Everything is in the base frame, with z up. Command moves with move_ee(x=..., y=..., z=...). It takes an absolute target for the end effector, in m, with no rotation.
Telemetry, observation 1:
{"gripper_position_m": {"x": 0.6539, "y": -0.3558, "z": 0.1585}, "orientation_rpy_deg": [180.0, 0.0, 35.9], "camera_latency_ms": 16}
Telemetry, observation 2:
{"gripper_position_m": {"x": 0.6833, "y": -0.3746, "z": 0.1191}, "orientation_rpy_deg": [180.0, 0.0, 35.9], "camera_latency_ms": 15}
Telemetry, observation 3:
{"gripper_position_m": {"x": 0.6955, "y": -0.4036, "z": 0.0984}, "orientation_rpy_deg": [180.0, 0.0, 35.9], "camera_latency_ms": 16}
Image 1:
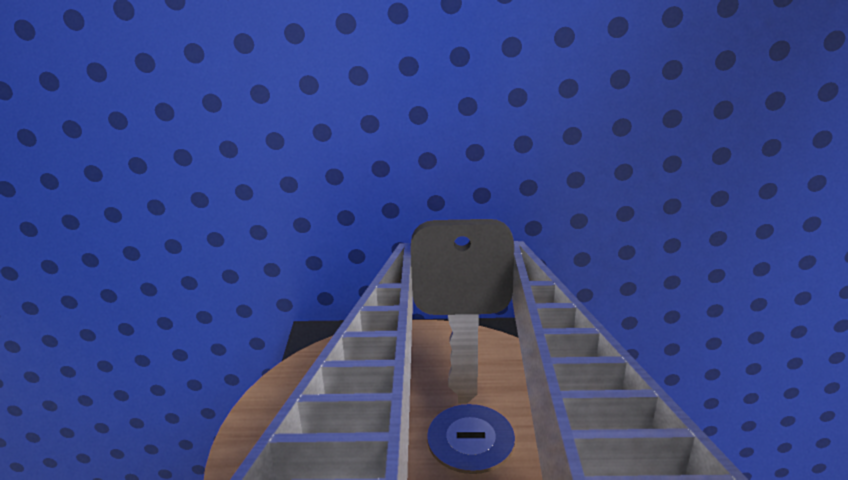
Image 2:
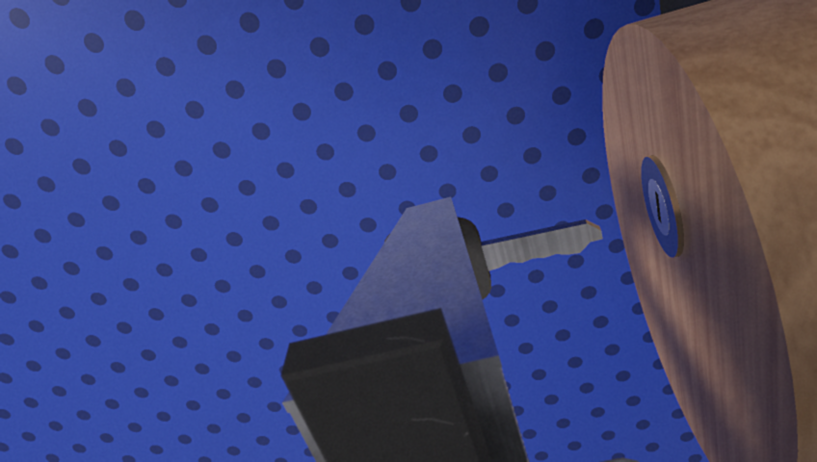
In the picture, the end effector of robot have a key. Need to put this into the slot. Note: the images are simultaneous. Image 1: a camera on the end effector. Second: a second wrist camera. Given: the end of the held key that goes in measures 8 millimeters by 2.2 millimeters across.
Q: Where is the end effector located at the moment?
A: {"x": 0.6955, "y": -0.4036, "z": 0.0984}
